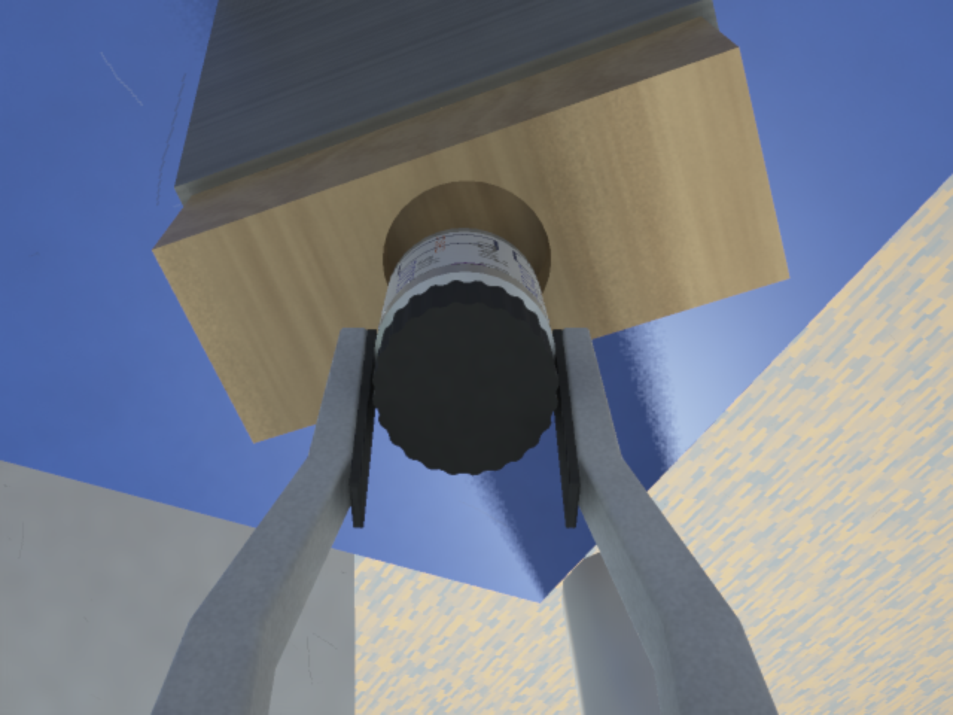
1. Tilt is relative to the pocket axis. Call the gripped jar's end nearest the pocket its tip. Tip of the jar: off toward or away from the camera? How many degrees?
Away, 7.5°
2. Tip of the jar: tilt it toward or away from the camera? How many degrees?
Toward, 7.5°
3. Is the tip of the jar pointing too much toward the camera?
No
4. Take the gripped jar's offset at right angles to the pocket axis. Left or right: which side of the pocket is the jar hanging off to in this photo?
left
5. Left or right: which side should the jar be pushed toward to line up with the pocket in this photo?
right
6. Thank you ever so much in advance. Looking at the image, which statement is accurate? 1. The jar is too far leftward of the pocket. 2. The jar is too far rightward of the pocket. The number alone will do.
1
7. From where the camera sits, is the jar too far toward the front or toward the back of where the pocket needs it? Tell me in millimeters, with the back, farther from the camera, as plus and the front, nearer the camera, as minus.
+6.5 mm
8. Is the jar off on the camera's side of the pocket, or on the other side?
the other side
